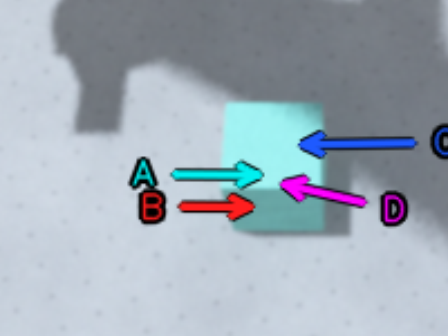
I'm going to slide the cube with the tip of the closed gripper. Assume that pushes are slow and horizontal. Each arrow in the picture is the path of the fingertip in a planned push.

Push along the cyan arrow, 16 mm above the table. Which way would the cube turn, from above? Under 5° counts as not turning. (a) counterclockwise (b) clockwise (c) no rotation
c
